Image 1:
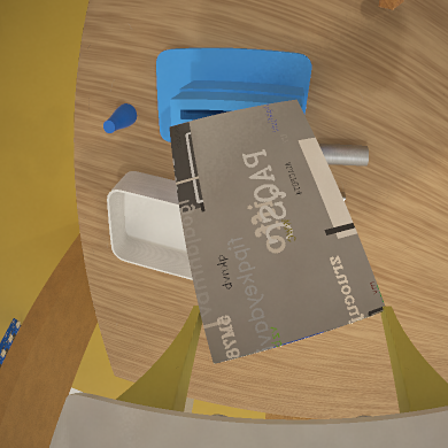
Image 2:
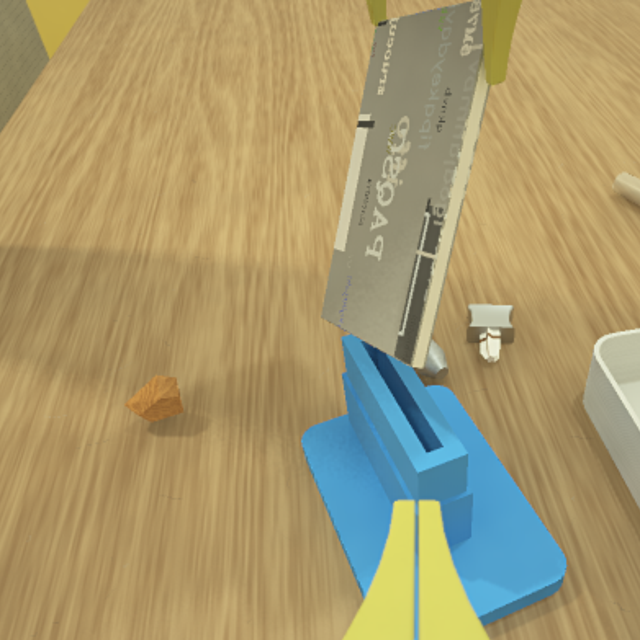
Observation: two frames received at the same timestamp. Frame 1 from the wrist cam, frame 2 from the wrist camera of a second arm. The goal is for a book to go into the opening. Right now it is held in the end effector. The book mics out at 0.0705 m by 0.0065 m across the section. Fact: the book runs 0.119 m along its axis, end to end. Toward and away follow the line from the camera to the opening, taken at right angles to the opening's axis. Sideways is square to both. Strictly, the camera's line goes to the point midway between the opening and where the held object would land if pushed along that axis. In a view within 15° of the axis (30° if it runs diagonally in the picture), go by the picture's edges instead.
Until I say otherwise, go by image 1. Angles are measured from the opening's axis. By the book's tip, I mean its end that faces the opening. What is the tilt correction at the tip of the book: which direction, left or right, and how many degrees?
Right, 32°
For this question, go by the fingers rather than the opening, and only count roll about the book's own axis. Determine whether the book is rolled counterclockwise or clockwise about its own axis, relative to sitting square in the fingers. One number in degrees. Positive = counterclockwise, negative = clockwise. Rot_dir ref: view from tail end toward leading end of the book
-5
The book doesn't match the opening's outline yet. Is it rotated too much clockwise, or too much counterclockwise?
It's rotated too much counterclockwise.
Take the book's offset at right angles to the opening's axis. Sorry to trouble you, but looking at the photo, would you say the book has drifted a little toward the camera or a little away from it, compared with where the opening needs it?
toward
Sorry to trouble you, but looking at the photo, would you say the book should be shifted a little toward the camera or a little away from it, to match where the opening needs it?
away
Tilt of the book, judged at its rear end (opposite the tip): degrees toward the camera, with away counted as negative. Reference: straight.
-13°
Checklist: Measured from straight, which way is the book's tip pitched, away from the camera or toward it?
The tip is pitched 13° toward the camera.
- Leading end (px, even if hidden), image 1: [234, 114]
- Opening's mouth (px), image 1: [233, 116]
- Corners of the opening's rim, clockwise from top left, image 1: [180, 109], [289, 115], [288, 126], [180, 119]
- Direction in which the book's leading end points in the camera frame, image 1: [-0.29, -0.91, 0.30]
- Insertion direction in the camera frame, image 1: [0.02, -0.68, 0.74]
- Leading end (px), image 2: [367, 340]
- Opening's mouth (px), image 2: [398, 389]
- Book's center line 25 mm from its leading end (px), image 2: [380, 277]
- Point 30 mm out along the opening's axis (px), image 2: [395, 336]
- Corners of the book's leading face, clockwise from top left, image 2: [321, 317], [333, 319], [423, 367], [410, 367]
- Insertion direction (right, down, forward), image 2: [0.04, 0.71, 0.71]
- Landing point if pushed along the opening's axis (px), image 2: [373, 389]
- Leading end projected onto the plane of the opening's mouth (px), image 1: [242, 102]
